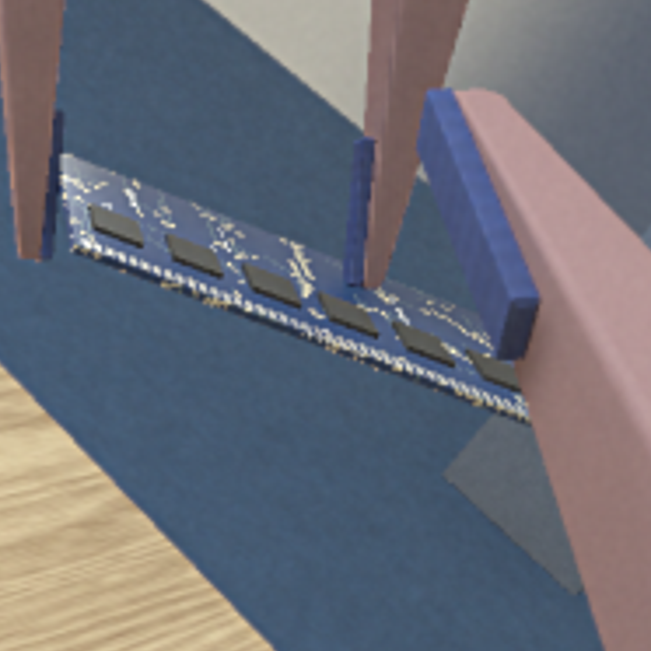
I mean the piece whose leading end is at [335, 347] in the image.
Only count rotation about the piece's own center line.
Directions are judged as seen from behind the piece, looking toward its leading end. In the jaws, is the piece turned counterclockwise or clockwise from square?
Counterclockwise
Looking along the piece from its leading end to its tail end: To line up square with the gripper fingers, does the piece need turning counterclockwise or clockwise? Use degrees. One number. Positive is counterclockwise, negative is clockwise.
17
